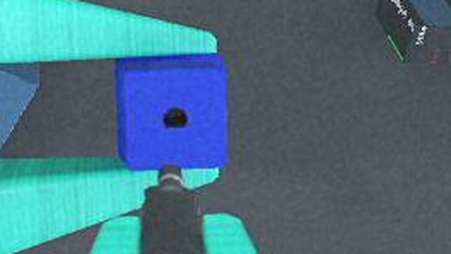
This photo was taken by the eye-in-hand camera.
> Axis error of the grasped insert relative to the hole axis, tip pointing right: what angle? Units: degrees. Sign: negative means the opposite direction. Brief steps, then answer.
Tip at (170, 175)
30 mm back along its center line: (171, 228)
If it were straight, that would be at (183, 227)
The difference has a component of 12.1 px left
At about 8.41 px/mm, that's 12.1 / 8.41 = 1.4 mm
Its tail end leans asin(1.4 / 30) = 3° that way, so its tip points right
Answer: 3
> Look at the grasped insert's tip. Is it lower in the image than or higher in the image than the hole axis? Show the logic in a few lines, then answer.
Tip at (170, 175), hole at (175, 119)
Gap along the axis ≈ 27.4 mm
Pushed straight in, it lands at (161, 144)
Its miss has a component of 24.6 px toward the bottom of the picture
Scale that way ≈ 5.43 px/mm
Offset = 24.6 / 5.43 = 4.5 mm
Answer: Lower
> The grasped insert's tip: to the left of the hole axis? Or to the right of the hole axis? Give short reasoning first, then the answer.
Tip at (170, 175), hole at (175, 119)
Gap along the axis ≈ 27.4 mm
Pushed straight in, it lands at (161, 144)
Its miss has a component of 13.4 px left
Scale that way ≈ 5.5 px/mm
Offset = 13.4 / 5.5 = 2.4 mm
Answer: Left
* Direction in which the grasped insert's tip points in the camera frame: [0.00, -0.13, 0.99]
